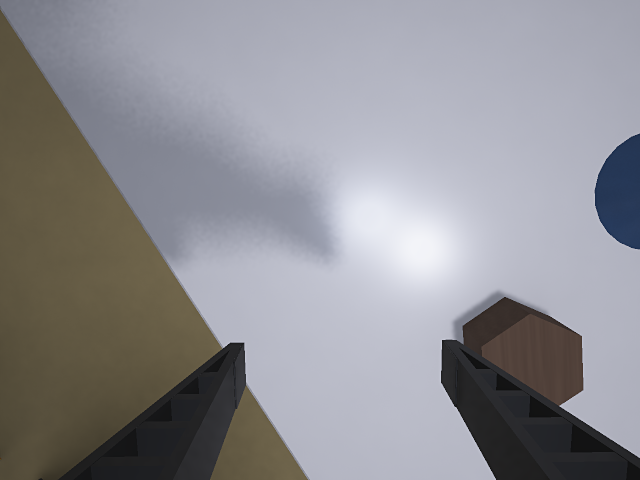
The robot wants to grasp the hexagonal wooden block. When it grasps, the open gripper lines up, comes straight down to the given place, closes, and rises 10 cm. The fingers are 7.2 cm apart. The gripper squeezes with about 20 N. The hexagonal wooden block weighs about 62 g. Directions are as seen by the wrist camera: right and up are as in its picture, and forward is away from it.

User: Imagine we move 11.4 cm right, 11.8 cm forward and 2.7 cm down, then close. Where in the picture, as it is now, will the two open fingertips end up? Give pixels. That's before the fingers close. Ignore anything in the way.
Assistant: (456, 354) and (571, 353)

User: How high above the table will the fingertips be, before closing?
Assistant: 1.5 cm

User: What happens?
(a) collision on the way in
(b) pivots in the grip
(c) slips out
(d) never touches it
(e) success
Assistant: e
